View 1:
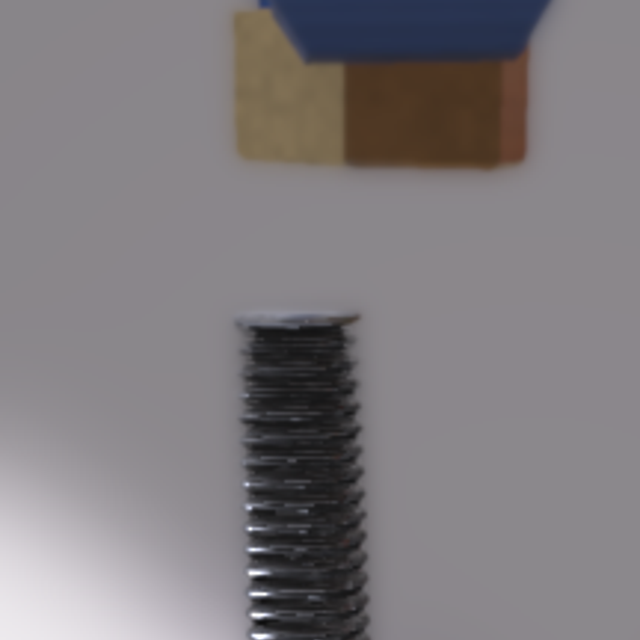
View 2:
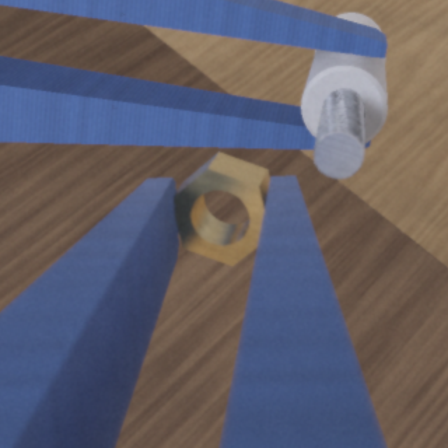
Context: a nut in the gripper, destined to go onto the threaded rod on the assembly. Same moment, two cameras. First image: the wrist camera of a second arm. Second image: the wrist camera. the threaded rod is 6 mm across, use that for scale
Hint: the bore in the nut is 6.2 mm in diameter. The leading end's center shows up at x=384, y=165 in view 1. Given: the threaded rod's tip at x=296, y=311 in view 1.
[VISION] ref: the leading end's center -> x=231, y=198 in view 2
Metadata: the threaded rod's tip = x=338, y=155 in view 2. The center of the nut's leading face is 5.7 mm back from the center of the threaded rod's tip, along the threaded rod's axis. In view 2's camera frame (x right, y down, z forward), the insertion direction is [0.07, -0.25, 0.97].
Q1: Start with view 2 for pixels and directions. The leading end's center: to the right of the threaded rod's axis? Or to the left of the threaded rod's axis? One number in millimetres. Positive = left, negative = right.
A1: 10
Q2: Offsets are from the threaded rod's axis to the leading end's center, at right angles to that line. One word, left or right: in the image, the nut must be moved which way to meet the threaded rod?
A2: right
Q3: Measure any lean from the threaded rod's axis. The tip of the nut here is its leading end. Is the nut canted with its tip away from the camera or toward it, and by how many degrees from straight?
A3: Tip toward the camera, 3°
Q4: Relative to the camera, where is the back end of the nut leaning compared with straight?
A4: Away from the camera
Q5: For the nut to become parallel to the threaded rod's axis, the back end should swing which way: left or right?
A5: Right
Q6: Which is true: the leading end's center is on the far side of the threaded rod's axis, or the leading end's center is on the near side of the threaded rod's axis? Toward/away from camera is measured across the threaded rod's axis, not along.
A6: Far side
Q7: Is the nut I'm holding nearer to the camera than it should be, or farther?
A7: It's farther than it should be.
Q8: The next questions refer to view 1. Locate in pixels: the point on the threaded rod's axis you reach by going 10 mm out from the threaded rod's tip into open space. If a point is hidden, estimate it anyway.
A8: x=288, y=67
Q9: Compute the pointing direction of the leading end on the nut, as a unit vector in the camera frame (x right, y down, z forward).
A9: [-0.03, 0.95, 0.30]
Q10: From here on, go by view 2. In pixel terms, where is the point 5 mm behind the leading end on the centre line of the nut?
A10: x=220, y=217
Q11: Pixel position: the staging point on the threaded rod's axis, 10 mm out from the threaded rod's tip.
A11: x=334, y=188
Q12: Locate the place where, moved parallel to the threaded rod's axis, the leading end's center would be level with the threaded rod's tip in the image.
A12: x=239, y=179
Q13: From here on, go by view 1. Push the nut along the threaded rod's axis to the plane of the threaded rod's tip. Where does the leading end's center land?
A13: x=388, y=323
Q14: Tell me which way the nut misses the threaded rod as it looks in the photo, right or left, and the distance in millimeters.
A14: Right, 4 millimeters
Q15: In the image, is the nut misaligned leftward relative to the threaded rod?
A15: No
